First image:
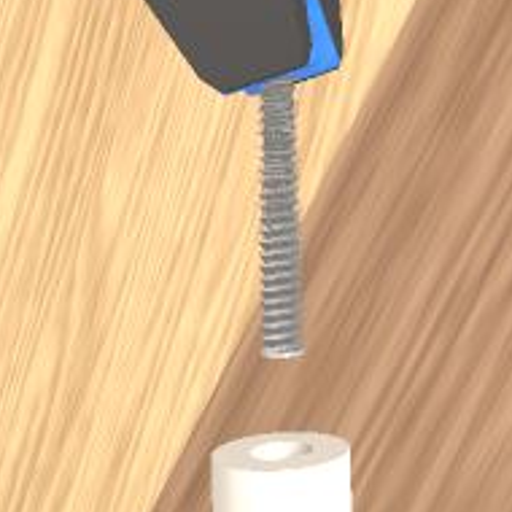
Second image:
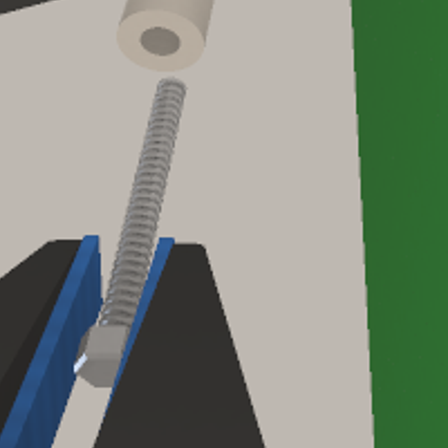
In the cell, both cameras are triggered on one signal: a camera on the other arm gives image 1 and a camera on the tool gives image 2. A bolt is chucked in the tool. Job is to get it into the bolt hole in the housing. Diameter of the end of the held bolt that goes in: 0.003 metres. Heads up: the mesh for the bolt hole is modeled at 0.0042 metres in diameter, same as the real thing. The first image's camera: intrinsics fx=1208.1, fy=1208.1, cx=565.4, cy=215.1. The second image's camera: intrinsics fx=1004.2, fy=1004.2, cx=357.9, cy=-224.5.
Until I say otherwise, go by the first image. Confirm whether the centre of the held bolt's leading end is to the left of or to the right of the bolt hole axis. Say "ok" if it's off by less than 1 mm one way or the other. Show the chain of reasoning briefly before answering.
Tip at (283, 354), bolt hole at (281, 450)
Gap along the axis ≈ 6.1 mm
Pushed straight in, it lands at (285, 440)
Its miss has a component of 4.0 px right
Scale that way ≈ 15.06 px/mm
Offset = 4.0 / 15.06 = 0.3 mm
=> ok

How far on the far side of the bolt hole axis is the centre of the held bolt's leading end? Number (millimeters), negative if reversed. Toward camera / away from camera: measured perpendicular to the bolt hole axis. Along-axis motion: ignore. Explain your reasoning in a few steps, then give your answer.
The first image: tip at (283, 354), bolt hole at (281, 450)
The second image: tip at (172, 86), bolt hole at (160, 41)
Let g be the gap along the axis, d the offset away from the first image's camera, and s the offset to the right in the first image
s ≈ 0.3 mm
In the first image it looks 6.5 mm out along the axis: 0.96 g + 0.28 d = 6.5
In the second image it looks 2.2 mm across the axis (right is positive): 0.87 d + 0.5 s = 2.2
Solving: g = 6.1 mm, d = 2.4 mm
=> +2.4
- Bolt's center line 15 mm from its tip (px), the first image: (278, 136)
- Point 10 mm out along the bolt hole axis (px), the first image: (277, 303)
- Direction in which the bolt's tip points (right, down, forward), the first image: [0.00, 1.00, 0.09]
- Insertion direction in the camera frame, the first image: [0.00, 1.00, 0.10]
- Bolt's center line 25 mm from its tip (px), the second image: (113, 343)
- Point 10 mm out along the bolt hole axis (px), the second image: (139, 121)
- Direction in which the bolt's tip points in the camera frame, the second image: [0.03, -0.53, 0.85]
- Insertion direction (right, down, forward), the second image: [0.03, -0.53, 0.85]
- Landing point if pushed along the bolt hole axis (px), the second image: (183, 39)
